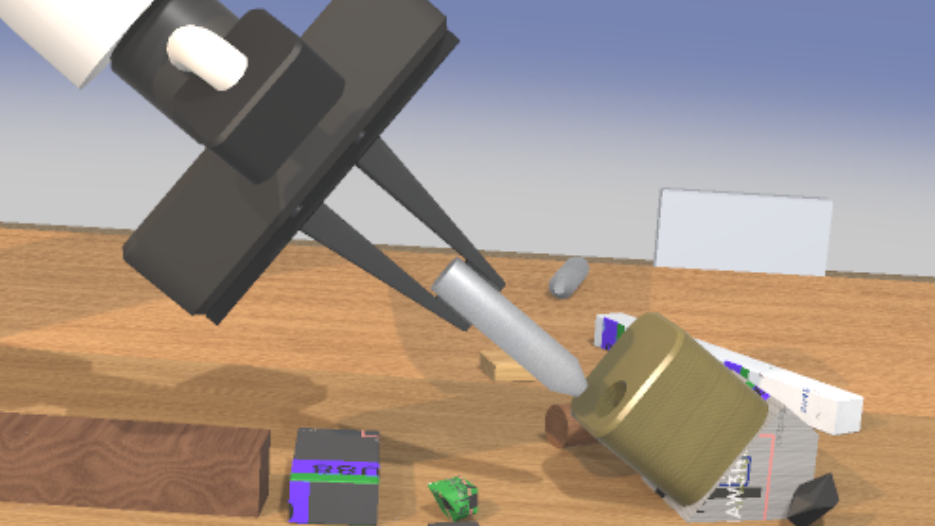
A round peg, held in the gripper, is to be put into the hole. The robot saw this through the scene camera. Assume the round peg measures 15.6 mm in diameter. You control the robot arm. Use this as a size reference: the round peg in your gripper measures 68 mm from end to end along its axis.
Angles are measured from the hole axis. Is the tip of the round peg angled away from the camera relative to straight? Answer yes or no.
no
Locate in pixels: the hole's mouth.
(610, 399)
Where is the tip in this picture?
(582, 390)
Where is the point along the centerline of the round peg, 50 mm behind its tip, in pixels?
(481, 304)
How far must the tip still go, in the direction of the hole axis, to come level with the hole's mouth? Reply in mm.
11.6 mm
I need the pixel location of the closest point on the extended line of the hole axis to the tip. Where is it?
(588, 381)
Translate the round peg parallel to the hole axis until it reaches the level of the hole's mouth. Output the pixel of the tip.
(604, 408)
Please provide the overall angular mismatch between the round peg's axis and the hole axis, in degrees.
12°
